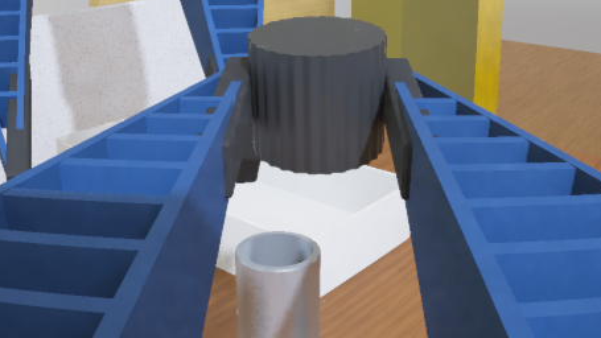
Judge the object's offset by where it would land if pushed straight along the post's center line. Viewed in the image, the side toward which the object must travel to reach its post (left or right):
Left
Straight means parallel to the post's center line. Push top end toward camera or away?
away
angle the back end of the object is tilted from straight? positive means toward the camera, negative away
+6.3°
